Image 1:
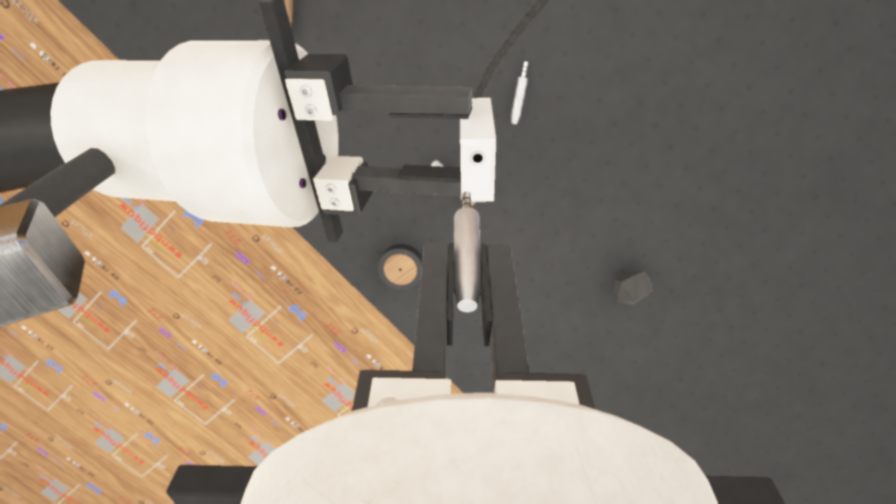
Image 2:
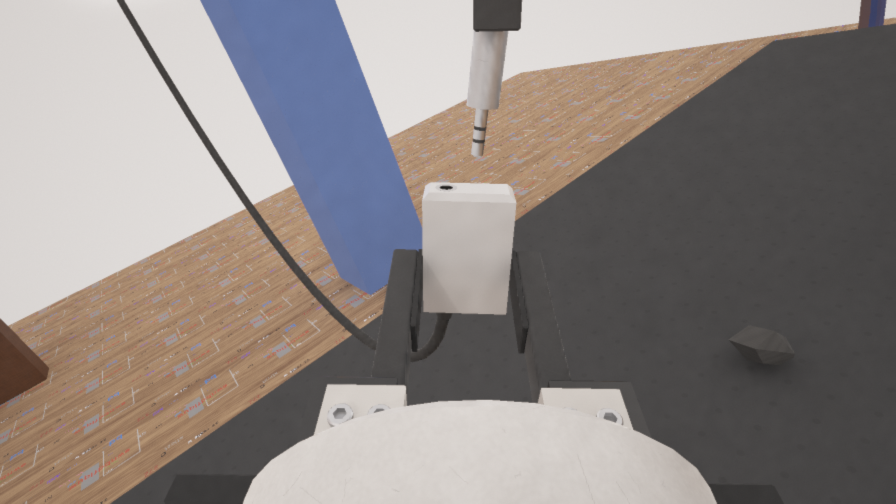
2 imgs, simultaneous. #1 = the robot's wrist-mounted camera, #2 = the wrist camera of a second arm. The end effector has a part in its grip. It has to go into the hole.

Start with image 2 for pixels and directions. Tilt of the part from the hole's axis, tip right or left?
Left
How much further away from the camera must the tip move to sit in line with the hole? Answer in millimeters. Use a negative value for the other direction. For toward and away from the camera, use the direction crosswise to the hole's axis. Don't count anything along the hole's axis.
+4.5
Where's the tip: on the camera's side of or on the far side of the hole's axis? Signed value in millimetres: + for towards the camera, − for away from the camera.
+4.5
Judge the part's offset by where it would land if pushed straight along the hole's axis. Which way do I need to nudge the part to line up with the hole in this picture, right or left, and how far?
Left, 8.9 mm
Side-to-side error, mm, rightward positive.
8.9 mm
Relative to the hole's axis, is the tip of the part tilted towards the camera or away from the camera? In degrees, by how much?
1° away
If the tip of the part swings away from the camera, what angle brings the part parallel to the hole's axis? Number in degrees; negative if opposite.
-1
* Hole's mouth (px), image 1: (477,158)
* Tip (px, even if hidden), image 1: (466,193)
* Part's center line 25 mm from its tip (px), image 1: (467,237)
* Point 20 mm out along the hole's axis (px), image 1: (479,185)
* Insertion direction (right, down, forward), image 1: [0.02, -0.65, 0.76]
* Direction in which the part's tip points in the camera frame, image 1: [0.03, -0.70, 0.71]
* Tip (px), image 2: (476,156)
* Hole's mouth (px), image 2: (446,187)
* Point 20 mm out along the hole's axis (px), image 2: (447,122)
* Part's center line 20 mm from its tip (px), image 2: (485,83)
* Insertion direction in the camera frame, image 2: [-0.02, 0.88, 0.47]
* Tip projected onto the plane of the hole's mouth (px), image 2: (475,193)
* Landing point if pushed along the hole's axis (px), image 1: (466,178)
